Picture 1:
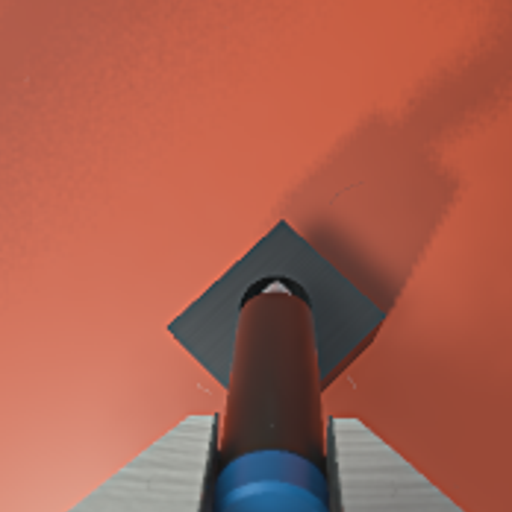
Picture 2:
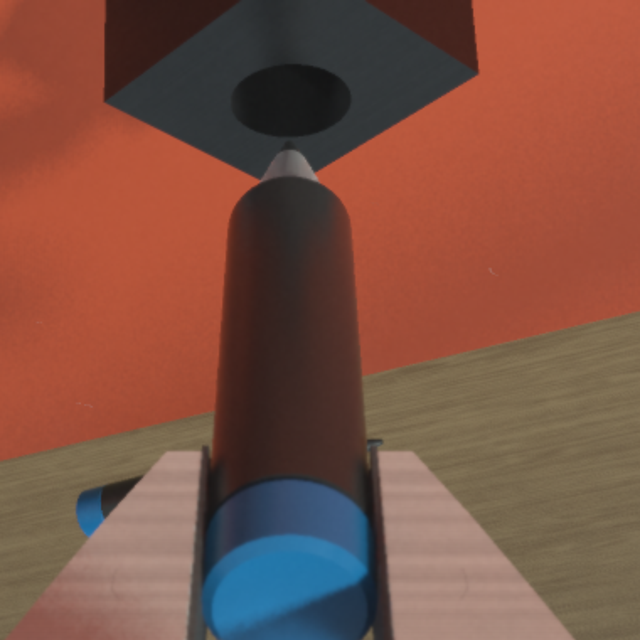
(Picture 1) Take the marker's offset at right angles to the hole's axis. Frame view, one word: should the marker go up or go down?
down
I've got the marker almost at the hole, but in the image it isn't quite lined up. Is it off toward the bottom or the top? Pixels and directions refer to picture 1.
top
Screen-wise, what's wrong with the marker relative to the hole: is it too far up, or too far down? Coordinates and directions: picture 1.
It's too far up on the screen.
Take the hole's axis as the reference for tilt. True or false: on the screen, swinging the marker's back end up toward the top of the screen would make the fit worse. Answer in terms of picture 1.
False
